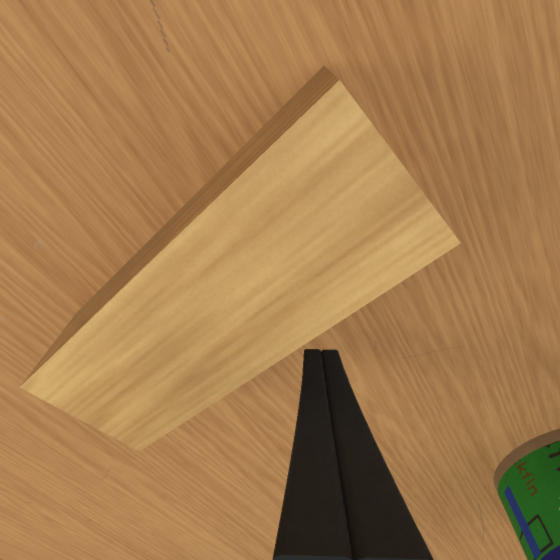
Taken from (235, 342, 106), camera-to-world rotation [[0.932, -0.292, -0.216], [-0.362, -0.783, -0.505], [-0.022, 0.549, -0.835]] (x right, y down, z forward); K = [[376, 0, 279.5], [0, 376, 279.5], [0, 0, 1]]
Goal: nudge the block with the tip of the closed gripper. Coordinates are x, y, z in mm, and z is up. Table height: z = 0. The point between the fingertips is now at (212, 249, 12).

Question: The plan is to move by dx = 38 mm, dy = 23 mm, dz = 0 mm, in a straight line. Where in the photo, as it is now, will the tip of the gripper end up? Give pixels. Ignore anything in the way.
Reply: (417, 277)

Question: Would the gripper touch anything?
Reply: No.

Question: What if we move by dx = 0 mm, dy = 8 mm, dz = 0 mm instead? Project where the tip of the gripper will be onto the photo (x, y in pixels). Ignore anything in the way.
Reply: (312, 345)

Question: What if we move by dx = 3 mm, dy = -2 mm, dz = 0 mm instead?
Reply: (329, 361)

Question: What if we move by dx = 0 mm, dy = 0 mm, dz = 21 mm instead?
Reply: (324, 411)

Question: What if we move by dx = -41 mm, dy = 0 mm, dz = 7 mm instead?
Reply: (210, 404)
